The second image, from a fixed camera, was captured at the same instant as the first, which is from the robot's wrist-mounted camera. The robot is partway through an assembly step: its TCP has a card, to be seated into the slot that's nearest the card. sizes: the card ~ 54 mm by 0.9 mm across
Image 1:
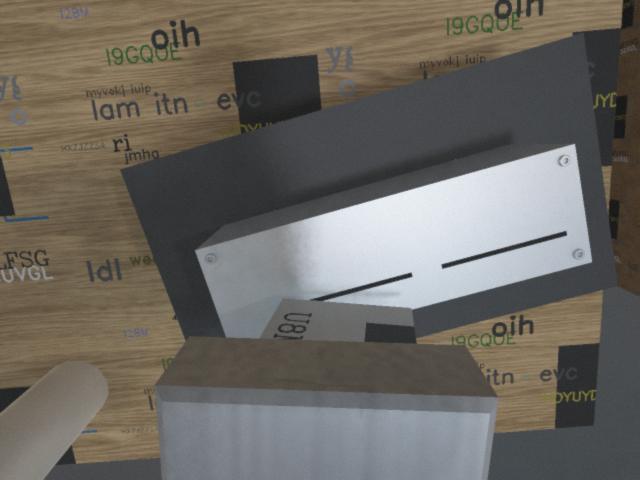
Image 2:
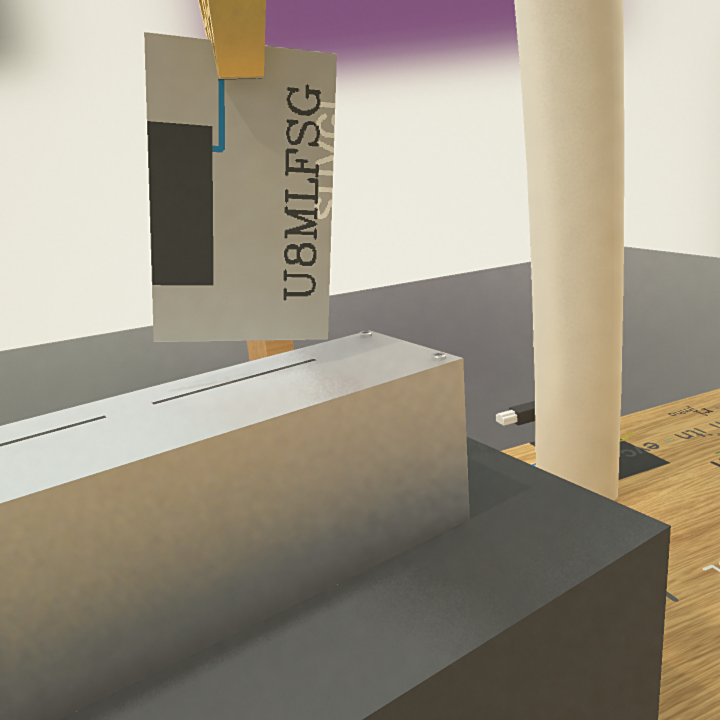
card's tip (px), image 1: [345, 303]
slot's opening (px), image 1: [351, 290]
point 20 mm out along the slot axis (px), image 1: [355, 307]
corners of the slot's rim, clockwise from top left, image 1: [291, 304], [411, 272], [412, 277], [293, 309]
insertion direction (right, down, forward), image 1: [0.00, -0.22, 0.97]
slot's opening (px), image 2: [239, 380]
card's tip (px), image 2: [243, 340]
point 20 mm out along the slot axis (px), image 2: [230, 318]
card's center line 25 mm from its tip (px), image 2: [244, 260]
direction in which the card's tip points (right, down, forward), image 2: [-0.04, 0.97, 0.22]
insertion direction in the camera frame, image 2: [0.09, 0.95, 0.30]
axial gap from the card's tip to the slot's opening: 12.1 mm
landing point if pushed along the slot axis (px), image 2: [249, 376]
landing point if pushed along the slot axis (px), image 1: [344, 293]

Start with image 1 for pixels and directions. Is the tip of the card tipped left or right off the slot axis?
right

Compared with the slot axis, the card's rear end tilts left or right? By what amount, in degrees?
left, 9 degrees

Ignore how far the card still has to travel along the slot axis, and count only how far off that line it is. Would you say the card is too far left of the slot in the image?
Yes

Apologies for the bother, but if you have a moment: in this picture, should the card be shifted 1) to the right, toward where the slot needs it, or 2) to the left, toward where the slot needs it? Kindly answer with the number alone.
1

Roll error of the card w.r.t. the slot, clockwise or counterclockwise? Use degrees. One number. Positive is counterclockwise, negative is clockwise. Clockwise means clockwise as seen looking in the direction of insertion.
-17

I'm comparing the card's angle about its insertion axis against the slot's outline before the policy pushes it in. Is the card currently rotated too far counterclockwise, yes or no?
No.

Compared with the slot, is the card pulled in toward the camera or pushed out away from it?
Pushed out

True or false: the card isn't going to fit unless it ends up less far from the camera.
True

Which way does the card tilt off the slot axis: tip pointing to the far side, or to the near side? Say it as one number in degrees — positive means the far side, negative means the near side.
0

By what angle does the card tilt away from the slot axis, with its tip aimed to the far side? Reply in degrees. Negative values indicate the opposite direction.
0

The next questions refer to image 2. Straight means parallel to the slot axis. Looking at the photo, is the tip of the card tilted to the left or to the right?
To the left.

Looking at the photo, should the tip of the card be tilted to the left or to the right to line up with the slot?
To the right.
